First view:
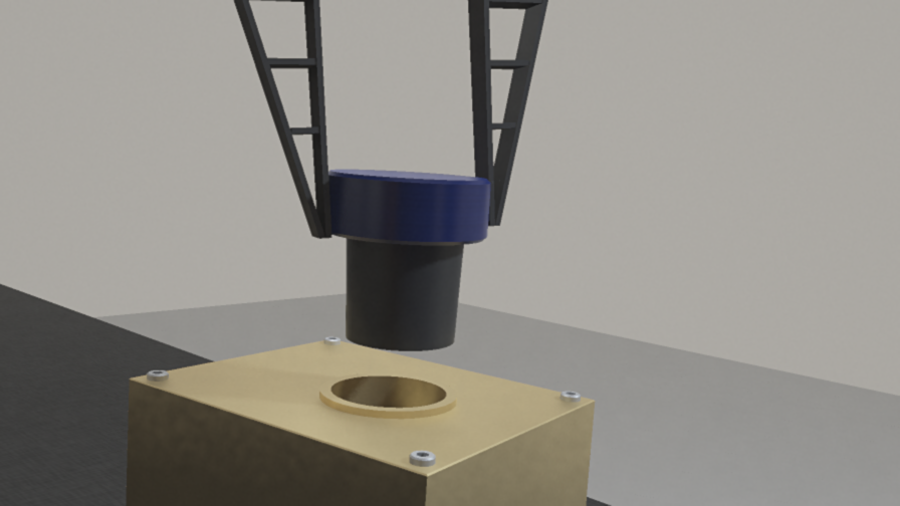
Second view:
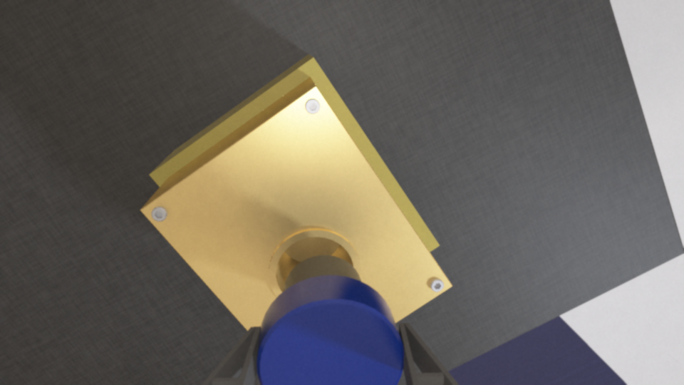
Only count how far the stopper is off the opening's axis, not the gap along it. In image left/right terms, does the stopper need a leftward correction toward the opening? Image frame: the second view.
Yes

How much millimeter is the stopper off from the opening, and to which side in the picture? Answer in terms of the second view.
2.3 mm to the right
